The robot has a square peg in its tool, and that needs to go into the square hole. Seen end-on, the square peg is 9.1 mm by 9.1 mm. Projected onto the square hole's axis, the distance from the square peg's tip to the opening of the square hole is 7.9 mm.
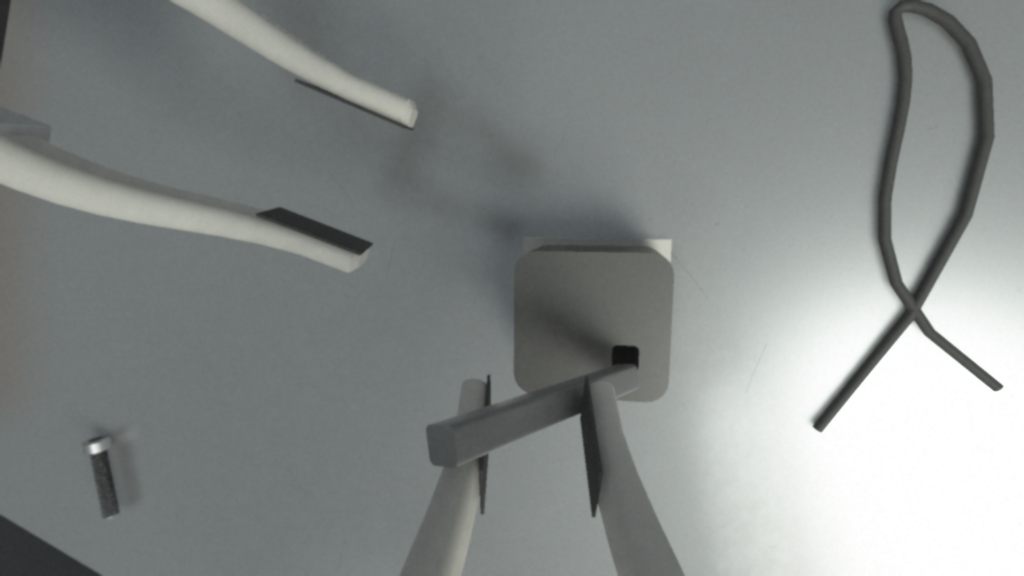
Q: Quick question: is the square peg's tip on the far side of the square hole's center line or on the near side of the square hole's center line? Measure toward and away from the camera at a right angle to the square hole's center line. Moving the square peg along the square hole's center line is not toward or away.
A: far side
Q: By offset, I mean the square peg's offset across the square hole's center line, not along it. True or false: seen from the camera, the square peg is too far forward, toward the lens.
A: False
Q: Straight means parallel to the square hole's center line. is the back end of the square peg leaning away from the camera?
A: no
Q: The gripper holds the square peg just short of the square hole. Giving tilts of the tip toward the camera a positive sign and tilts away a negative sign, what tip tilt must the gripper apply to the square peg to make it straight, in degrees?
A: +9.1°
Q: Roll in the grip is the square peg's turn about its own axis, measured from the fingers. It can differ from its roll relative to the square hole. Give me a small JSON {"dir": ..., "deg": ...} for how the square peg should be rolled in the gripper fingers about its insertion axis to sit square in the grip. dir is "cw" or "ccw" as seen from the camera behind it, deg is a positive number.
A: {"dir": "cw", "deg": 11.6}
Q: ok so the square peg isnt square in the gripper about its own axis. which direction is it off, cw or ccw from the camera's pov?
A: ccw
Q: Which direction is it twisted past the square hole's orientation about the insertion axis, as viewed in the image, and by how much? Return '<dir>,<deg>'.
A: counterclockwise,12.9
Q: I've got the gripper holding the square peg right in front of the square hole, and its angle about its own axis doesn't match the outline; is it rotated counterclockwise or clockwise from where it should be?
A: It's rotated 12.9° counterclockwise from where it should be.
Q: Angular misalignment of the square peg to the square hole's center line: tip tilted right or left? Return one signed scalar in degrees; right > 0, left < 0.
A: 27.5
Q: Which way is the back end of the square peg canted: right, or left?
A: It's canted left.
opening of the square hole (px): [625, 358]
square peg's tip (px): [626, 377]
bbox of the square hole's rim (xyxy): [611, 344, 639, 372]
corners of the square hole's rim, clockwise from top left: [612, 344], [639, 345], [638, 372], [611, 370]
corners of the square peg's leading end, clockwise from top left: [612, 364], [635, 363], [639, 389], [616, 390]
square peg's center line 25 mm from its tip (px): [589, 390]
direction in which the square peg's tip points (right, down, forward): [0.63, -0.03, 0.77]
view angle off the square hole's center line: 16.2°
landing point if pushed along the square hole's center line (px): [625, 370]
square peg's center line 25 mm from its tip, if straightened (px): [628, 403]
